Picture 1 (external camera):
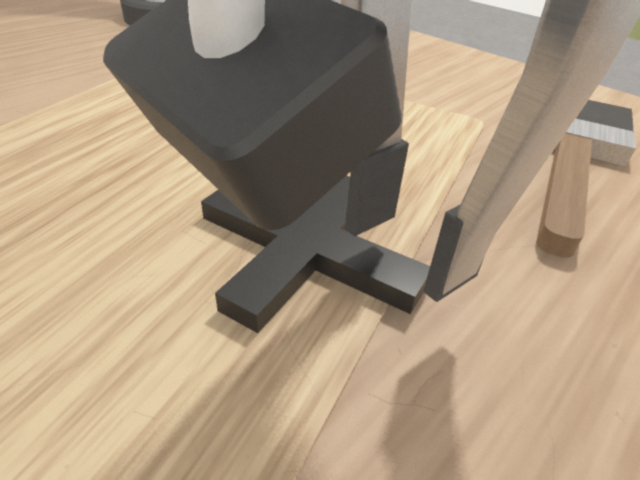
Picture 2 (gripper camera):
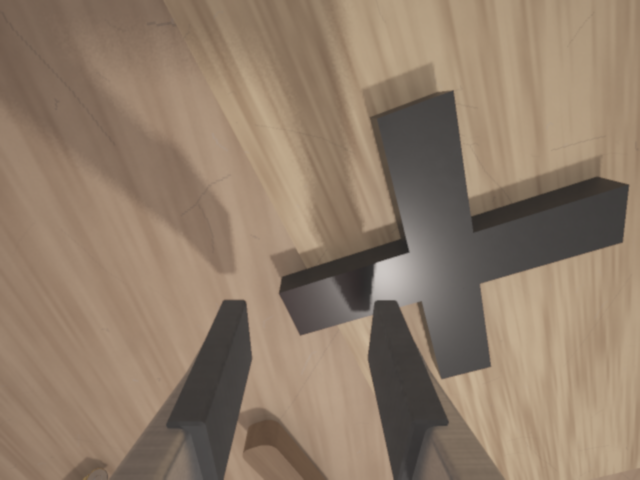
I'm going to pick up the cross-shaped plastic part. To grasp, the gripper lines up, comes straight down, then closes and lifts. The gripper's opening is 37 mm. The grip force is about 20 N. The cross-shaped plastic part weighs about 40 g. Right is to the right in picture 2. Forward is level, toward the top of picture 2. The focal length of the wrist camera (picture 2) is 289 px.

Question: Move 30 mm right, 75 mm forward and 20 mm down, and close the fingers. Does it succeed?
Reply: No.

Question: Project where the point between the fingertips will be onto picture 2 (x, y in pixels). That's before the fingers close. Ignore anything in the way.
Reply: (420, 52)

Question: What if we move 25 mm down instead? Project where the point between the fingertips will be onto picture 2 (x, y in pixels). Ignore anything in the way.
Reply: (310, 285)

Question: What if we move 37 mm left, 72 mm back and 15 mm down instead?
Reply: (232, 430)

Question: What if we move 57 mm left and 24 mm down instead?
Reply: (159, 288)
